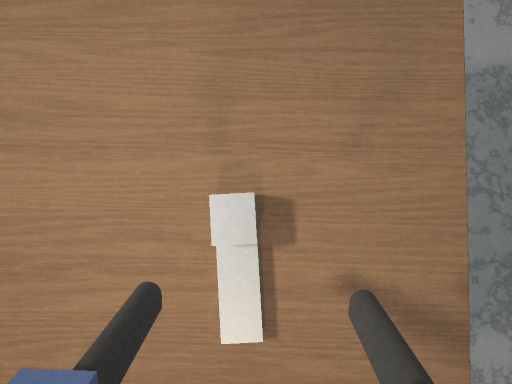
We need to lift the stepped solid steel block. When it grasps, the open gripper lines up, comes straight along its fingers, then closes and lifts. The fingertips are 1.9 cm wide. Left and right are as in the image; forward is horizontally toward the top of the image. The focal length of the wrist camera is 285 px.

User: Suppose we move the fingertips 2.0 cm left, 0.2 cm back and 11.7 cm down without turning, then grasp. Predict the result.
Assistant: It's held firmly, and lifts cleanly.
